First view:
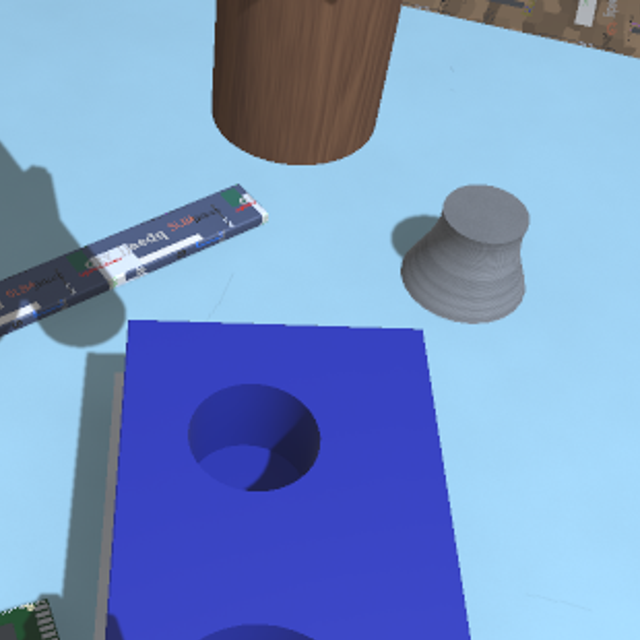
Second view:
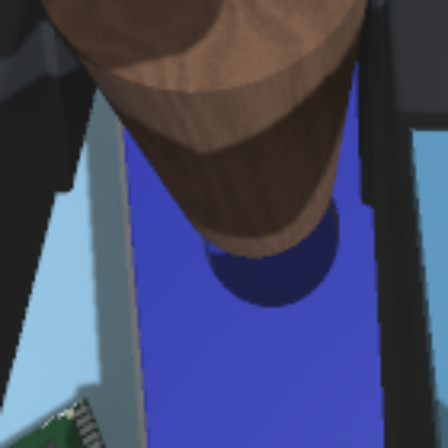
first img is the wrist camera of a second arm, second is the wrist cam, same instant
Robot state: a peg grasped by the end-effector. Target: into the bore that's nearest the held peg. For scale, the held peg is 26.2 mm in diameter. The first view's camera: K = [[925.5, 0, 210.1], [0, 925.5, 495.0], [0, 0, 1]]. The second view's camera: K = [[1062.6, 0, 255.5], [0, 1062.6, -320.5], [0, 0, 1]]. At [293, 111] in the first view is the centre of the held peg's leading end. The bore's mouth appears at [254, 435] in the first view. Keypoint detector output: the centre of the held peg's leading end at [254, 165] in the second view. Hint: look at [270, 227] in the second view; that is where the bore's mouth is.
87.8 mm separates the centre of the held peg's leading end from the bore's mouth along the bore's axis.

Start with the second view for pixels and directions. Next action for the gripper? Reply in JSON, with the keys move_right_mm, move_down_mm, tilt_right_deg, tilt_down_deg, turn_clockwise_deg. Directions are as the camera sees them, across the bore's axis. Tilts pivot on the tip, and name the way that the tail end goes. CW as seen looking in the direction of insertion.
{"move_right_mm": 0.7, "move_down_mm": -0.7, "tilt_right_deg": 0, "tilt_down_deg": 0, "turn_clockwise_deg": 0}
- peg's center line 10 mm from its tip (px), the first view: [301, 52]
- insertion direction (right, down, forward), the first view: [-0.04, 0.53, 0.84]
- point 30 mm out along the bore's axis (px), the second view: [267, 209]
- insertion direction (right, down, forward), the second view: [0.03, 0.55, 0.83]
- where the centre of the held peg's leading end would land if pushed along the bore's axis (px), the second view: [267, 230]
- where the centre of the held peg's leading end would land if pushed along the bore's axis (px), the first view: [251, 437]
